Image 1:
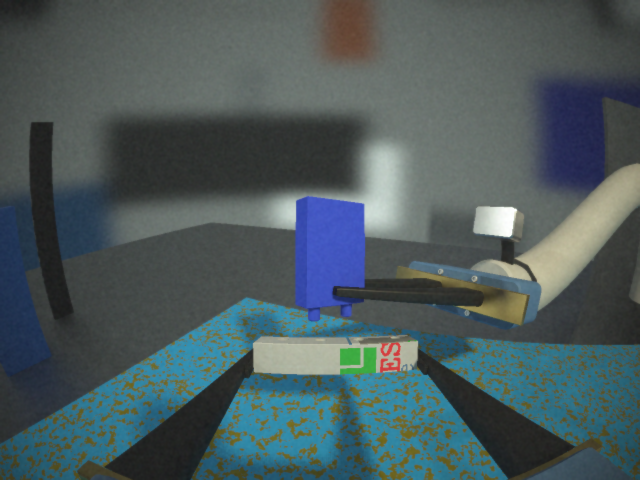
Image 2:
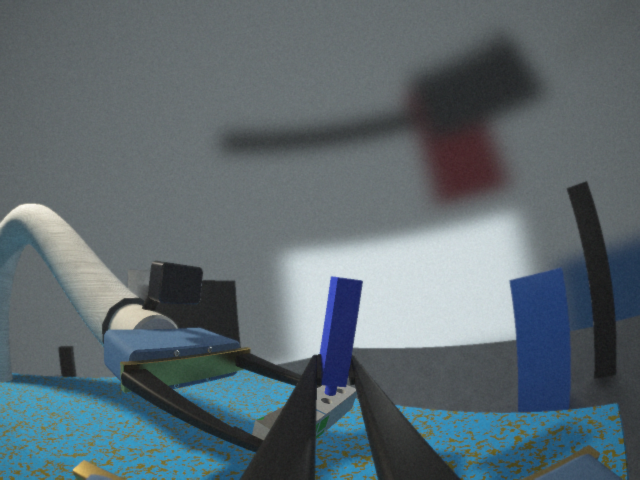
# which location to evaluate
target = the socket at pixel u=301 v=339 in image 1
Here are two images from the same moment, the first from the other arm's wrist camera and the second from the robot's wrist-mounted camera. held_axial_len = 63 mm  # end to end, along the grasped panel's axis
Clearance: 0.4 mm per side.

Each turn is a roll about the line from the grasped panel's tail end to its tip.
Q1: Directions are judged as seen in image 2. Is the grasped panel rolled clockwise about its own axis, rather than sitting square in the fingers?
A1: no
